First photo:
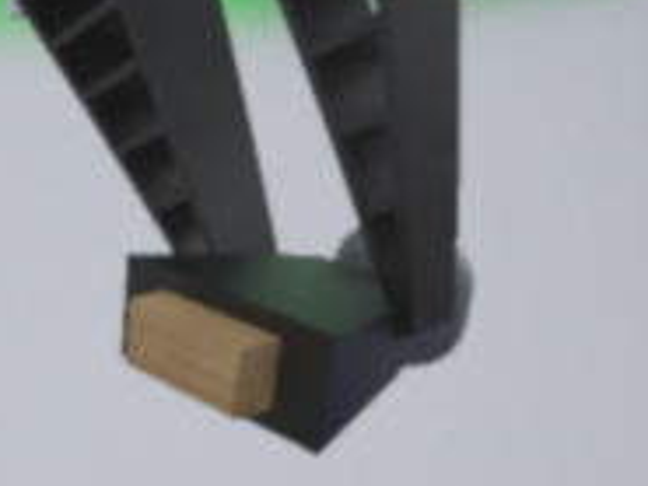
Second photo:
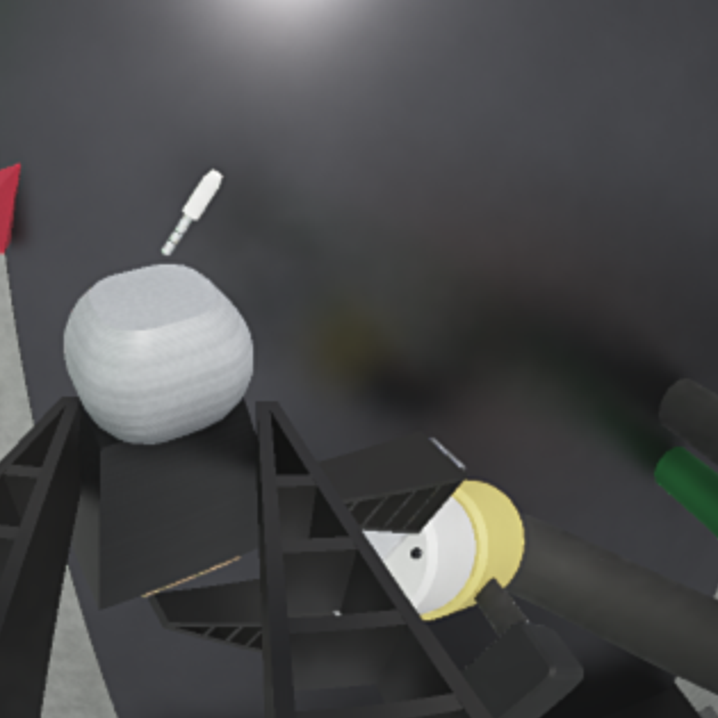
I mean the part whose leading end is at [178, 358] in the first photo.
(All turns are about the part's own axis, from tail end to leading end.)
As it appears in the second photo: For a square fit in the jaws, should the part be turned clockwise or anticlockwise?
clockwise
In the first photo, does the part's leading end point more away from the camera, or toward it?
toward
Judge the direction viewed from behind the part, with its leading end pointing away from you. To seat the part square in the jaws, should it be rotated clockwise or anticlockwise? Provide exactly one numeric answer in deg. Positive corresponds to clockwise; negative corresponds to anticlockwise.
28
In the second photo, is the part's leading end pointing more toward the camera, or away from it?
away
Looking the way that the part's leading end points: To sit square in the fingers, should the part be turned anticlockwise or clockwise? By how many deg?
28° clockwise
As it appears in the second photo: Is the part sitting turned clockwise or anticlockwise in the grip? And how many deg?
28° anticlockwise
